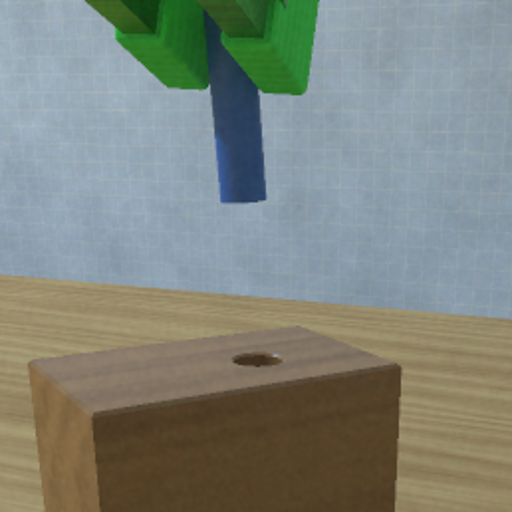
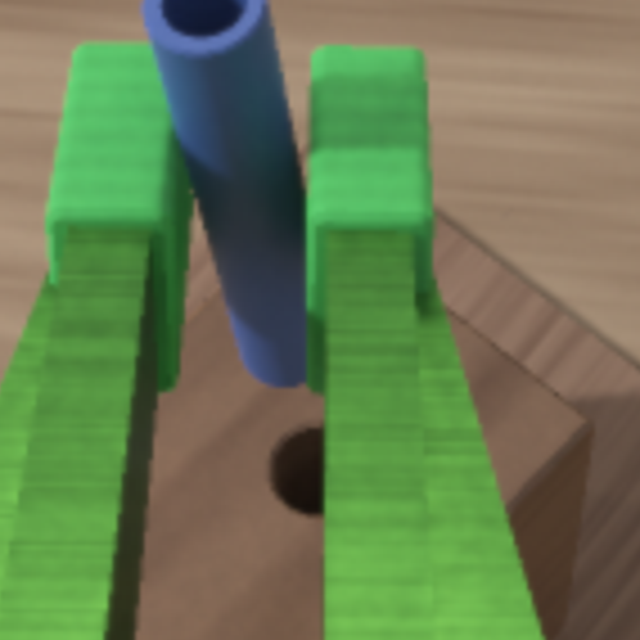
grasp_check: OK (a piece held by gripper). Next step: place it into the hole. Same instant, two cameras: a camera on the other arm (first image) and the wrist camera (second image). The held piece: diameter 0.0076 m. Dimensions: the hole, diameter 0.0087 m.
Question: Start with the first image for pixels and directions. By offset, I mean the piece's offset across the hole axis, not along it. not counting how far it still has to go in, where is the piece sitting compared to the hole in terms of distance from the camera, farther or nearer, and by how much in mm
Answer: nearer, 1.0 mm

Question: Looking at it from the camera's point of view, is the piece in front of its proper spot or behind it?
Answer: front

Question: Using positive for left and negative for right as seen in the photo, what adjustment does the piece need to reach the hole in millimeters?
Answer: -2.0 mm

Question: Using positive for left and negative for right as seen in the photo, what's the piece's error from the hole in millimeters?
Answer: +2.0 mm

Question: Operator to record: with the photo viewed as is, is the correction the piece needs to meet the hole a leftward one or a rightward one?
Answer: Rightward

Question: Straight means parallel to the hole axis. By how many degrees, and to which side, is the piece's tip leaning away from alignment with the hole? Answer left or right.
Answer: 4 degrees, right

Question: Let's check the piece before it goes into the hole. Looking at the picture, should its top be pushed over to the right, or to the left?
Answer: Right
